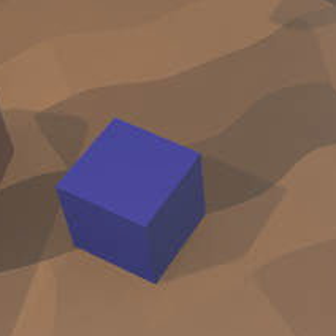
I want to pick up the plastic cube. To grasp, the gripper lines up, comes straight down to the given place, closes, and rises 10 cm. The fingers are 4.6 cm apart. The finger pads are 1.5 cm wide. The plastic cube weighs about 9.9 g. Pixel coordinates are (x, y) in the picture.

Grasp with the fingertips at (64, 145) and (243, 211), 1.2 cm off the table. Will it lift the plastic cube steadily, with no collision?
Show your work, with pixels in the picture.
Way in: clear.
The fingers overlap it by 1.0 cm from their tips.
Width at the pads: 2.2 cm
Once gripped, the pads press on it head-on.
Weight: about 9.9 g
Center of mass: (135, 201), 0.7 cm horizontally from the middle of where it's gripped
The pads can hold that.
Answer: Yes
